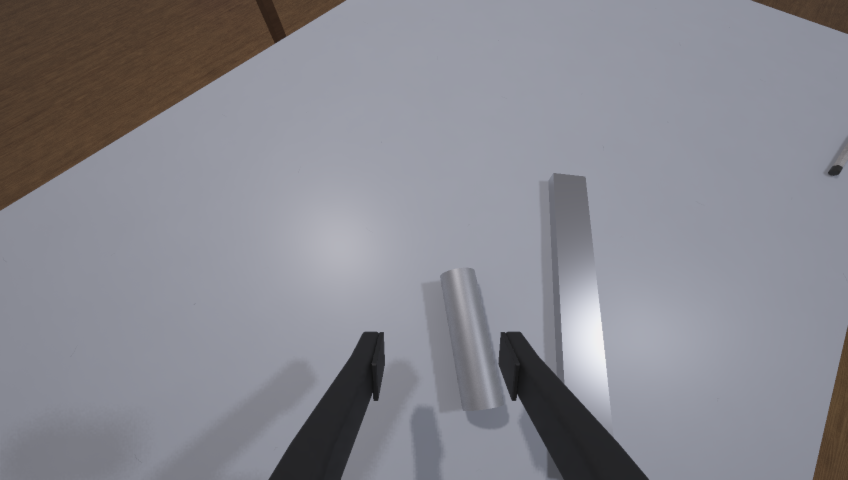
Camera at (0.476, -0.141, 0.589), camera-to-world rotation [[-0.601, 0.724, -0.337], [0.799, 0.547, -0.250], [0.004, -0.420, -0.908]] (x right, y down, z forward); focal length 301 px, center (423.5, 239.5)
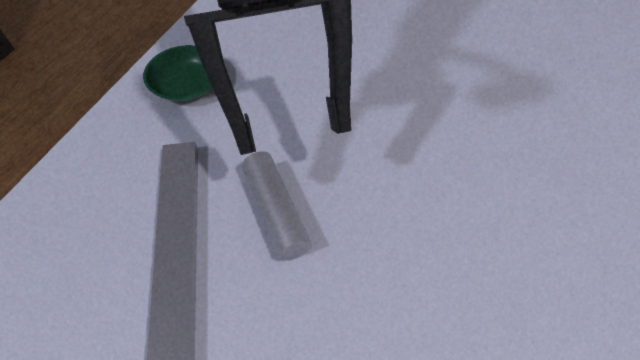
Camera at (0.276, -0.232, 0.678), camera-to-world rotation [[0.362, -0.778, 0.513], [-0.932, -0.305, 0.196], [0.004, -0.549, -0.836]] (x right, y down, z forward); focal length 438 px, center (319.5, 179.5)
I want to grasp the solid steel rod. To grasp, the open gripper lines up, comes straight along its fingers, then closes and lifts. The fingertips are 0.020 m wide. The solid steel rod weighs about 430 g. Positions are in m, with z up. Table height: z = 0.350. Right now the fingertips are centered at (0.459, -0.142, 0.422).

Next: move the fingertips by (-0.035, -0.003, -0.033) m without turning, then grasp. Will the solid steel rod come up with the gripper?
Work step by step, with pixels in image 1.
Open fingertips: (420, 304) and (511, 304)
Their height above the table: 0.040 m
Way in: clear.
Between the pads: nothing. They close 0.008 m short of it.
Answer: No.

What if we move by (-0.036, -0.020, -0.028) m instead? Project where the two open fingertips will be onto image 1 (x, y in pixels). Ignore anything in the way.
(400, 287) and (490, 287)

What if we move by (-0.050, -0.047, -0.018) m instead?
(382, 243) and (471, 243)
